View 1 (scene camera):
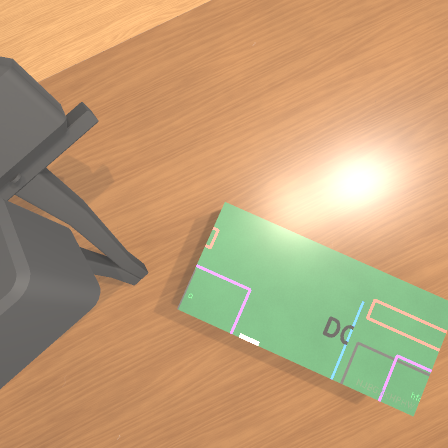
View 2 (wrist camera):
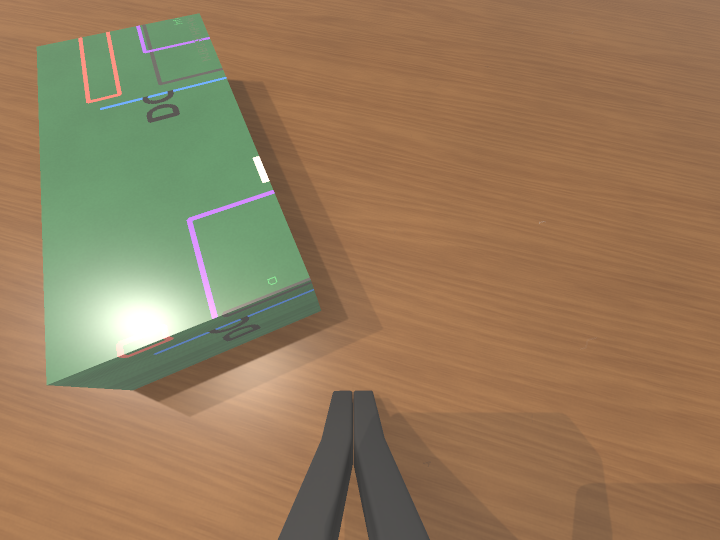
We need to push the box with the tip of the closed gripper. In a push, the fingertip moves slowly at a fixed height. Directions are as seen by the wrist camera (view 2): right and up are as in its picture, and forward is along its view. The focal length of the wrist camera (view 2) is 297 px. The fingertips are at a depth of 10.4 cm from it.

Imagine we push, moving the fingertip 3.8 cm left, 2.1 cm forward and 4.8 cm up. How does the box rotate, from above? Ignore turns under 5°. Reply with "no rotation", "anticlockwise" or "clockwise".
no rotation
